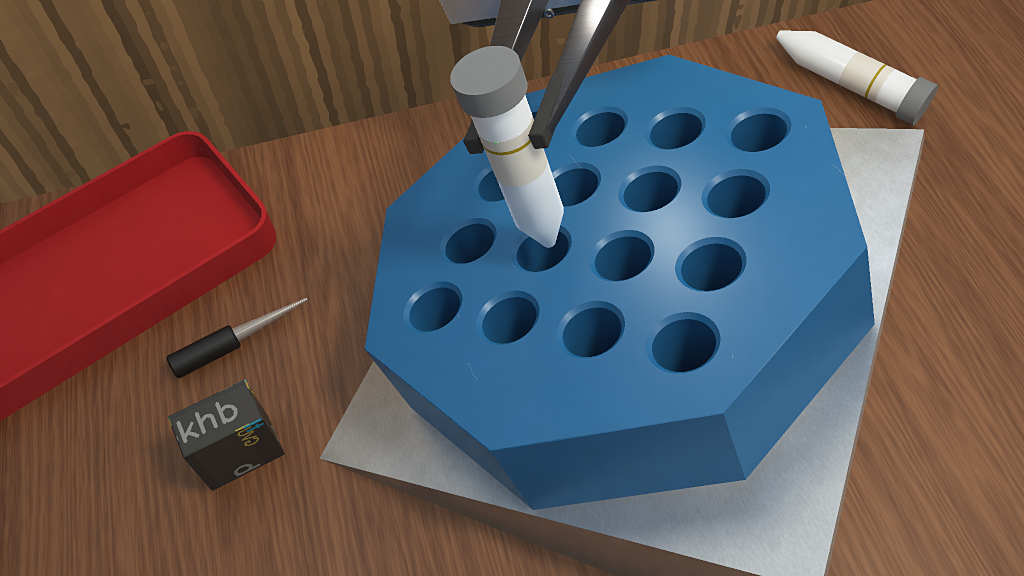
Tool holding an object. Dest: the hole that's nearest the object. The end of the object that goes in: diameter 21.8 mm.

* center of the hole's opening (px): [540, 247]
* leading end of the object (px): [549, 242]
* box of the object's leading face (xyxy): [543, 238, 555, 247]
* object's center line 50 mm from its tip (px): [520, 164]
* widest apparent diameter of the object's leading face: 12 px
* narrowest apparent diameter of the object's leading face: 9 px
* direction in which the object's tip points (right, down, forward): [0.27, 0.59, 0.76]
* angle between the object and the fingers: 92.0°
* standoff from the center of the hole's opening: 5.1 mm
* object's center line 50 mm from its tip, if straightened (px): [511, 162]
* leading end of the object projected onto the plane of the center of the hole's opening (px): [553, 250]
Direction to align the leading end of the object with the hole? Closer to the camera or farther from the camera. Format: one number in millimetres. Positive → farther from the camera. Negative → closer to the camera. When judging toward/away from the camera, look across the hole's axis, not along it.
5.0
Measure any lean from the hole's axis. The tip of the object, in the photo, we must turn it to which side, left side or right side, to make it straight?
right
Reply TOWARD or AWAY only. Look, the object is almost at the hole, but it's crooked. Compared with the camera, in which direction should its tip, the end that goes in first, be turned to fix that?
TOWARD
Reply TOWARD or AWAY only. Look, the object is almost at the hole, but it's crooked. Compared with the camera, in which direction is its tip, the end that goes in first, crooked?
AWAY
